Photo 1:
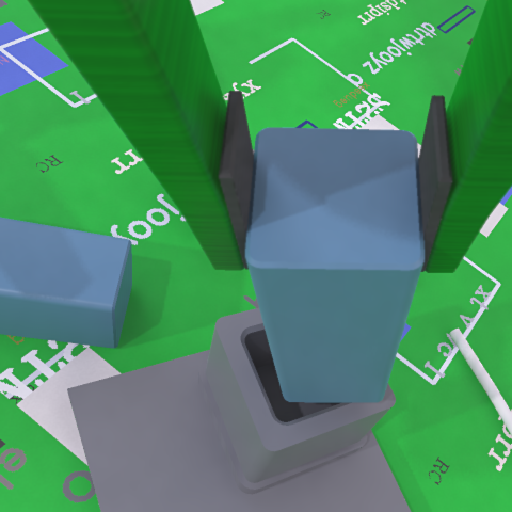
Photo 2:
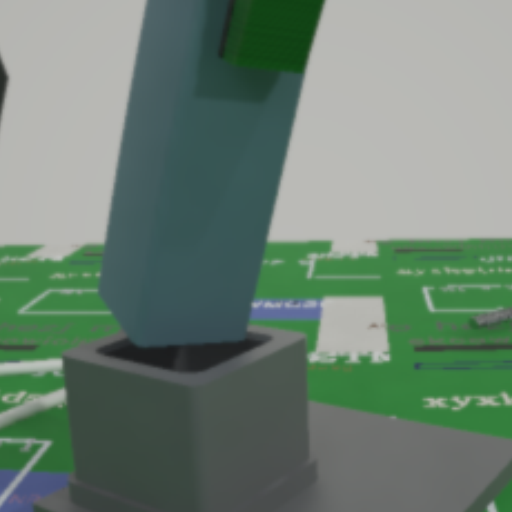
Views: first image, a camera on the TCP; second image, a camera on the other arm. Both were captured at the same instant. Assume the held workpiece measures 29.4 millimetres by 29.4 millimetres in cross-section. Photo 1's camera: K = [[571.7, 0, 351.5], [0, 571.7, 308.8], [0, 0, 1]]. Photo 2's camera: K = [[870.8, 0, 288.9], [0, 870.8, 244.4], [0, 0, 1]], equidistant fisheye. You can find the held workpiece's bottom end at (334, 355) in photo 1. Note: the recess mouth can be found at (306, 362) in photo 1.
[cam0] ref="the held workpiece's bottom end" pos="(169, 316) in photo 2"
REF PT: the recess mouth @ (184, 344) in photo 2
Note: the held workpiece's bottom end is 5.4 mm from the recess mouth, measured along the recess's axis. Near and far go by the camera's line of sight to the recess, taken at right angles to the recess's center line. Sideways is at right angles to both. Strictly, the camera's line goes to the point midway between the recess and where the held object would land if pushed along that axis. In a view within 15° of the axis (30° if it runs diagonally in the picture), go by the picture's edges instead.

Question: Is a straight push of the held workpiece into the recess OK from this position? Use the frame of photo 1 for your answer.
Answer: Not yet. Tilt the held workpiece's upper end 11 degrees right and 13 degrees farther from the camera, pivoting on its lower end. Turn it 25 degrees counterclockwise, as seen from its upper end. Shift the held workpiece 6 mm left and 4 mm closer to the camera. Then guide it straight in.

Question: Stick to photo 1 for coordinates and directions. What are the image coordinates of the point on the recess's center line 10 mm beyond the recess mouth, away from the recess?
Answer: (315, 347)

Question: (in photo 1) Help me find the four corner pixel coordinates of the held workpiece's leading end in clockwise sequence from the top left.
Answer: (289, 312), (379, 313), (381, 401), (285, 400)

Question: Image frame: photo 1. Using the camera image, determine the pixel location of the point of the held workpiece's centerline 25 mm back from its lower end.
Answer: (334, 321)

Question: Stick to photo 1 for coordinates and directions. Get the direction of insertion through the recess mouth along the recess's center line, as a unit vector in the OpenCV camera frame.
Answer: [-0.30, 0.51, 0.81]

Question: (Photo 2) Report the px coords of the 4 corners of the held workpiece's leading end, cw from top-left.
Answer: (97, 292), (196, 289), (244, 341), (136, 348)

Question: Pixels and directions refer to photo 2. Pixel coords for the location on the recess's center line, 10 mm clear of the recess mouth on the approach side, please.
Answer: (182, 304)

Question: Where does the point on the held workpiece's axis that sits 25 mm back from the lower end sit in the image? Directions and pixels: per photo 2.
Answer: (186, 222)

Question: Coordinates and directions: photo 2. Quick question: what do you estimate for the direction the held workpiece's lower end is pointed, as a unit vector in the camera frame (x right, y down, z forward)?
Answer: [-0.22, 0.91, 0.34]

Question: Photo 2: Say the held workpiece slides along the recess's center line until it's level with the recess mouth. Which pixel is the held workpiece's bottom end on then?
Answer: (170, 338)

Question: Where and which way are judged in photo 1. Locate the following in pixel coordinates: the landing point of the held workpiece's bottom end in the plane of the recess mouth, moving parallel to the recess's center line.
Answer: (329, 363)

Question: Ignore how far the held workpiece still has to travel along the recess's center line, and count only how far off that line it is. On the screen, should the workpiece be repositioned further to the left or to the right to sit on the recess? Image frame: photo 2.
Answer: It should be repositioned further to the right.

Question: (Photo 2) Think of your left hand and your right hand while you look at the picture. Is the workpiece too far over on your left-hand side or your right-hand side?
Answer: It's too far over on the left-hand side.

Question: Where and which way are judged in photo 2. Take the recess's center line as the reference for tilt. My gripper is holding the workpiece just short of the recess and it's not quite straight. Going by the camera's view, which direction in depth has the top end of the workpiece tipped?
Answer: Toward the camera

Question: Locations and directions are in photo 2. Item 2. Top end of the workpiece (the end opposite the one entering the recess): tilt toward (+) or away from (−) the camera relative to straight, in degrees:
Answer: 12°
